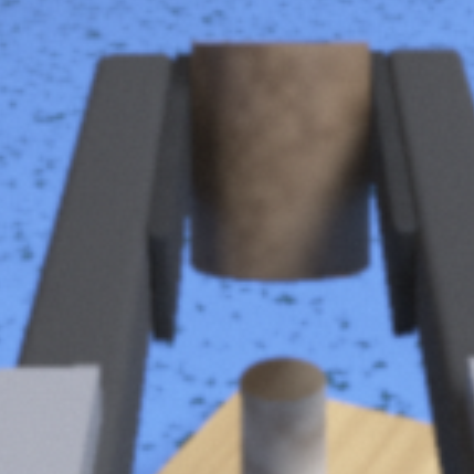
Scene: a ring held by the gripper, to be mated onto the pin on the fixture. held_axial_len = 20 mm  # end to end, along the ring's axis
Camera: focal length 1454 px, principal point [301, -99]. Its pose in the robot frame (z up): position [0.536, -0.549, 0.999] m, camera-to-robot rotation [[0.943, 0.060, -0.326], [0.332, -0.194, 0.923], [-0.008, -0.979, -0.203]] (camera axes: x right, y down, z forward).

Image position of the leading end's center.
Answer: [280, 267]
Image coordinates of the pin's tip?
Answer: [282, 378]
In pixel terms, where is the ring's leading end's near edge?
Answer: [281, 283]
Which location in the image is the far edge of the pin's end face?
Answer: [282, 356]
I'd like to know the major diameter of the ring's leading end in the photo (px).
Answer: 181
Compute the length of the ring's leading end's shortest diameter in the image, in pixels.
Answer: 30
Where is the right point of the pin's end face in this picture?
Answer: [325, 377]
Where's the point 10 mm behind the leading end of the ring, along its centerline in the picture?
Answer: [280, 153]
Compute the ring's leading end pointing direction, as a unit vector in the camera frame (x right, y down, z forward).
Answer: [0.00, 1.00, -0.08]
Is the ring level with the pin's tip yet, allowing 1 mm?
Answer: No
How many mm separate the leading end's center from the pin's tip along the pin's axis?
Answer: 10.3 mm
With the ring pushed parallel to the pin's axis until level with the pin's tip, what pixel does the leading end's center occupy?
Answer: [281, 373]
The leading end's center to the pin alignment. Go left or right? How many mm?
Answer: 0.0 mm
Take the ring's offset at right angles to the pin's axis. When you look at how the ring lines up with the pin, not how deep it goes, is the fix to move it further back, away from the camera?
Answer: No
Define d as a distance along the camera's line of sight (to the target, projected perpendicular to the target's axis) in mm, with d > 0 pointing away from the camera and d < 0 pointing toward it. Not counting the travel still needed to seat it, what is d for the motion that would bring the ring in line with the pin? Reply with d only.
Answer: -0.9
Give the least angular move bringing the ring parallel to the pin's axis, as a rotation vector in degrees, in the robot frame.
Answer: [16, 5, 0]
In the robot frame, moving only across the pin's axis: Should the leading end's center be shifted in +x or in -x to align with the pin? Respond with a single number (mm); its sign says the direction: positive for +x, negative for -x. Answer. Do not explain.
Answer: 0.3
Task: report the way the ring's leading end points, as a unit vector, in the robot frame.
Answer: [0.09, -0.27, -0.96]
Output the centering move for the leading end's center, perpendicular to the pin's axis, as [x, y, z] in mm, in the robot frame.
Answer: [0.3, -0.8, 0.0]
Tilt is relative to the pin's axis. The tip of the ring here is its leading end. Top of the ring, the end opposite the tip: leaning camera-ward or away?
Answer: Away
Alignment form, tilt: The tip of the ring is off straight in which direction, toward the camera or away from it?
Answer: The tip is off straight by 16.5° toward the camera.
